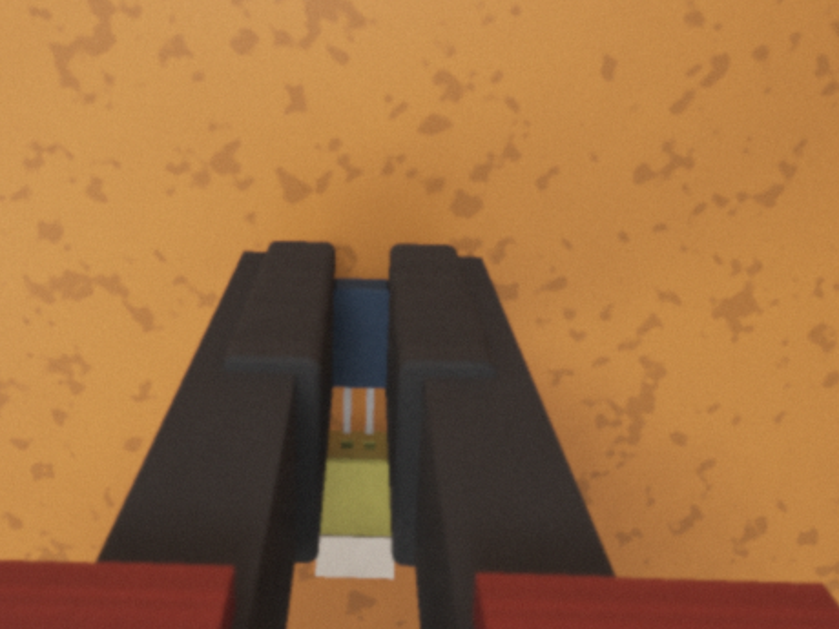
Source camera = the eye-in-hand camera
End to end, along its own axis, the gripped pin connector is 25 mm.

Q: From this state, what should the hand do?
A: It's lined up and straight, so slide it straight in.
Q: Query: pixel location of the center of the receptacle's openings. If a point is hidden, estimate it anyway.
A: [357, 444]
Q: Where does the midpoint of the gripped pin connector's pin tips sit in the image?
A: [358, 431]
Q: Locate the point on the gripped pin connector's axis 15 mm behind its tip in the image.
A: [360, 345]
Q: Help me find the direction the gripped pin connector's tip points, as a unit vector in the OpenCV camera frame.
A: [-0.02, 0.96, 0.27]
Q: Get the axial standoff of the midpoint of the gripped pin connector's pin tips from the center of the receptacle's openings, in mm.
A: 2 mm
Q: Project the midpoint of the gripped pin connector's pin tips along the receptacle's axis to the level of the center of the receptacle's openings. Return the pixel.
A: [357, 444]
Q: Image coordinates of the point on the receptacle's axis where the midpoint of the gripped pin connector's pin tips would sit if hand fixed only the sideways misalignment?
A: [358, 431]
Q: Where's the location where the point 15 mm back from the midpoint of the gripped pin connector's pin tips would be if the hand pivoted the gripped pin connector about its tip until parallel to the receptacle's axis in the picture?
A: [360, 345]
